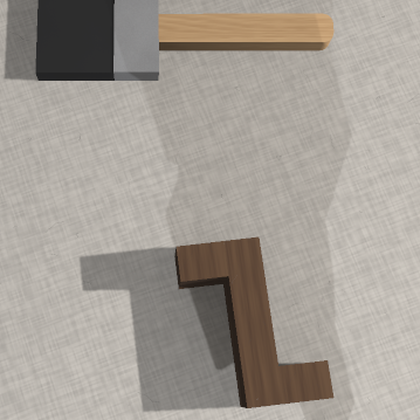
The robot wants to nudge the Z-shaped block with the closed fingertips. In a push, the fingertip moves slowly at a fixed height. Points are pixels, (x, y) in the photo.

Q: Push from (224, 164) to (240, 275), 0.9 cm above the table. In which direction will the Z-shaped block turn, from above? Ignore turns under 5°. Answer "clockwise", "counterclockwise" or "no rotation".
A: no rotation
